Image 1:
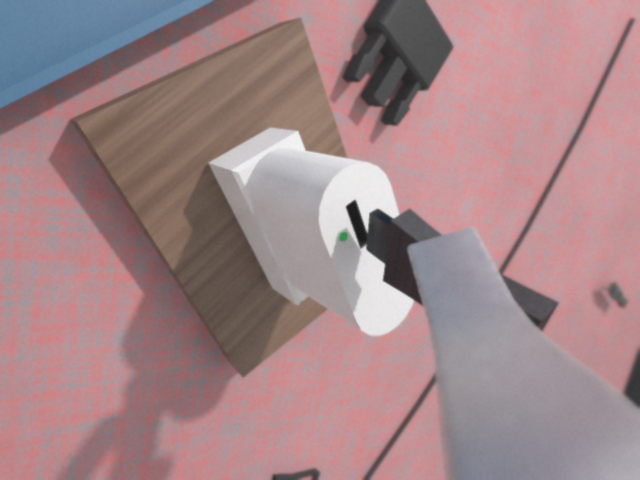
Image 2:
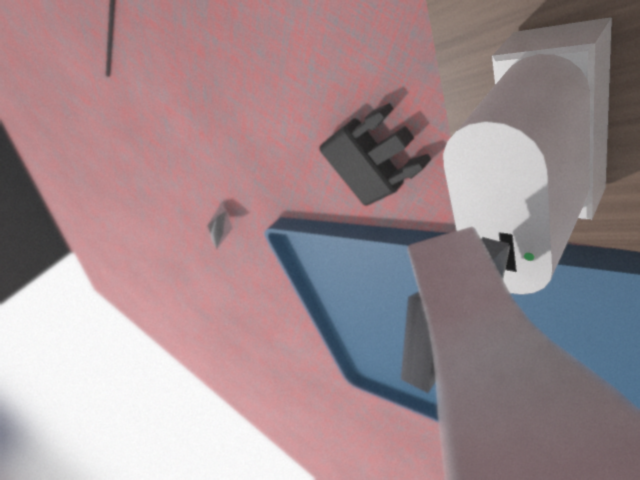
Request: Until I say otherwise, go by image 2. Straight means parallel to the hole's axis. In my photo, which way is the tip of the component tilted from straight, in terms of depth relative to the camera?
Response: Away from the camera
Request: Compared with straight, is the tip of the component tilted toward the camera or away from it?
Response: The tip is tilted 19° away from the camera.
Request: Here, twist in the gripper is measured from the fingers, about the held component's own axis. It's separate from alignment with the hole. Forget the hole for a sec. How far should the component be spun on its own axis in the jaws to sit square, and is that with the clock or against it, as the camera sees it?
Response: 11 degrees against the clock
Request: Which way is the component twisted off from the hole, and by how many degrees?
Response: Clockwise, 8°
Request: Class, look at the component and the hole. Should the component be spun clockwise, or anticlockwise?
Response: anticlockwise
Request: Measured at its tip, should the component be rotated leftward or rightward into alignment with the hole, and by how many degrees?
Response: Leftward, 8°
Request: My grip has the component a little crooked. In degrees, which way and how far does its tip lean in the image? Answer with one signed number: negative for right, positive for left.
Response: -8°
